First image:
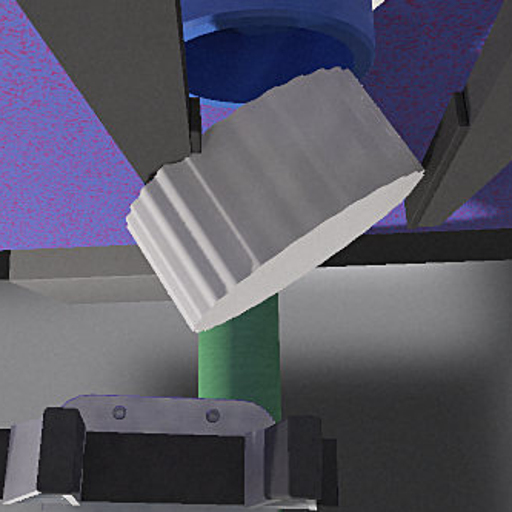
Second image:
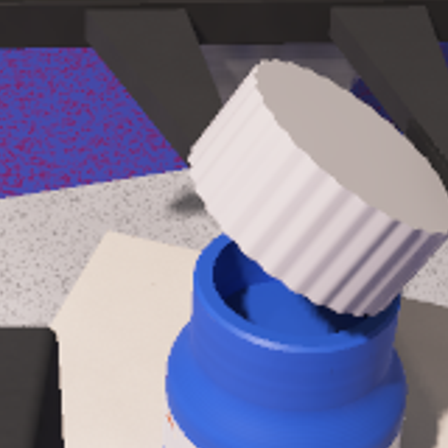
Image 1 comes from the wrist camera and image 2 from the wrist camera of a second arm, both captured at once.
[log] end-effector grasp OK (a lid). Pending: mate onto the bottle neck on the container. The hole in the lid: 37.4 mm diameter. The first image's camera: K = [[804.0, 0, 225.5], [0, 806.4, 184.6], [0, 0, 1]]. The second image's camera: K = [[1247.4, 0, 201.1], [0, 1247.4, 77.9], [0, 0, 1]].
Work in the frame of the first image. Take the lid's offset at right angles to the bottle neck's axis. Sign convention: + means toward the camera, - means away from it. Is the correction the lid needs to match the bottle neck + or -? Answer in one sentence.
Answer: The correction is +.

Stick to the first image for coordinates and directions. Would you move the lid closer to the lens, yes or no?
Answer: Yes

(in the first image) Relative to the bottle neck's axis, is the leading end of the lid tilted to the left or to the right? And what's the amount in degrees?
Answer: 32 degrees left

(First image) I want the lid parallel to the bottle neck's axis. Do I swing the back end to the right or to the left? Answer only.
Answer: left

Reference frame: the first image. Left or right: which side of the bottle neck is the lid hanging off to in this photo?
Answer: left

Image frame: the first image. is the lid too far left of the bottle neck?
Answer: yes

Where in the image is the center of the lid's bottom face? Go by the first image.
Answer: [242, 155]

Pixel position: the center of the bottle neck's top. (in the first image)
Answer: [258, 68]

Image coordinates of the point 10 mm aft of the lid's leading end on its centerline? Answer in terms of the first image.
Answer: [278, 207]

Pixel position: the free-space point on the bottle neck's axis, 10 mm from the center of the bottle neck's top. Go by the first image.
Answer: [260, 129]

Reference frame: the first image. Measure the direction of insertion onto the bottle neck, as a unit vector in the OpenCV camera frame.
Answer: [-0.02, -0.96, 0.27]

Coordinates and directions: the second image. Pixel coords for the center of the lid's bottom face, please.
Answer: [290, 223]

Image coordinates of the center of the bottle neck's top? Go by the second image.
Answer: [297, 277]

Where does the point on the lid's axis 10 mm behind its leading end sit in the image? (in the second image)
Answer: [326, 180]

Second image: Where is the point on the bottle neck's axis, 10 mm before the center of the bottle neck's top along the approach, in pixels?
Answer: [302, 231]

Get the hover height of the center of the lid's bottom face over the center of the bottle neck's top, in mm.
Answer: 13.4

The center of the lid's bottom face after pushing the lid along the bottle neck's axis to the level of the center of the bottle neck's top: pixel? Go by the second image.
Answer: [283, 286]

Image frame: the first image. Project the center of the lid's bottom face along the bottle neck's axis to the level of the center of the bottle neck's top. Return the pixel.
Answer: [240, 74]
